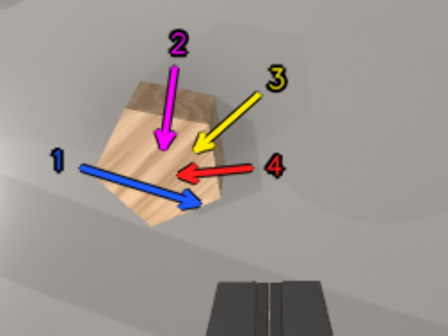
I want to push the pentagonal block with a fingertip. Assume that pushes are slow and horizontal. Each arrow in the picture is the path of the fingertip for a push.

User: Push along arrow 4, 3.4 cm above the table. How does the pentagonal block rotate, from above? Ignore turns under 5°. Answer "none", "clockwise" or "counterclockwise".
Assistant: clockwise

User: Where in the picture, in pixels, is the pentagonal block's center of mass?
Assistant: (165, 150)

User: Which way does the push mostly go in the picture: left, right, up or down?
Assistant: left

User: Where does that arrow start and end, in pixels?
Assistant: From (250, 168) to (180, 175)
